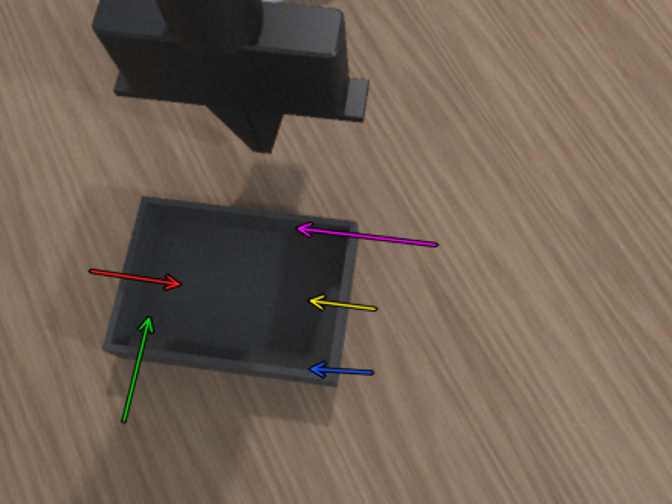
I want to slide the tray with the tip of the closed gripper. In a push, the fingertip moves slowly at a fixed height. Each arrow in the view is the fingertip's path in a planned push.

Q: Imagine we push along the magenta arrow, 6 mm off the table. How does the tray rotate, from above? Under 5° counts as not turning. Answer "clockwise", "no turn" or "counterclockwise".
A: counterclockwise

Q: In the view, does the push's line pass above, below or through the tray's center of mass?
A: Above it

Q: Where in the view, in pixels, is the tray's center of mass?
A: (239, 292)

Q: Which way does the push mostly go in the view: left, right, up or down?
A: left
